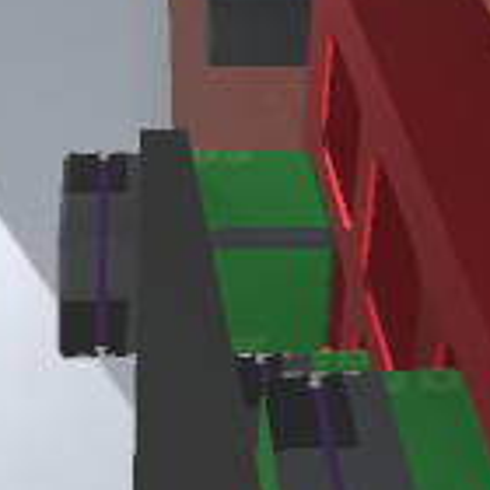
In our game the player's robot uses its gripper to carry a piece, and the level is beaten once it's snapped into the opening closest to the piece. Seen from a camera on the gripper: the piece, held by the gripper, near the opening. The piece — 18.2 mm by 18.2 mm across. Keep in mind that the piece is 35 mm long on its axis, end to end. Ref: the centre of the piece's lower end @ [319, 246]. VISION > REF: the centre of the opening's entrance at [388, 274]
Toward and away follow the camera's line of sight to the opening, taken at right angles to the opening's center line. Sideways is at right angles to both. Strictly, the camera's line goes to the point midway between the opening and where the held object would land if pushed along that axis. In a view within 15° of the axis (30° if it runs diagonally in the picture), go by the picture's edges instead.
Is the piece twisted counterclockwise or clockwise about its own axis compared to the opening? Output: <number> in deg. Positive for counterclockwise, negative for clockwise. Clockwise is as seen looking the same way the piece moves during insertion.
3

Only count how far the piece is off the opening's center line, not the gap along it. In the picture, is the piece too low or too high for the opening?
It's too high in the picture.

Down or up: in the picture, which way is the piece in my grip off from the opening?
up

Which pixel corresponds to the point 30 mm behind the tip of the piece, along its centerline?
[98, 250]

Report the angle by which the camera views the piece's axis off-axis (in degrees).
79°

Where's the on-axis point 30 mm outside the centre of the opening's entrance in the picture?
[167, 278]

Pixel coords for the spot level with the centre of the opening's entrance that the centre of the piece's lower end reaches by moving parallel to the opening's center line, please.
[385, 245]
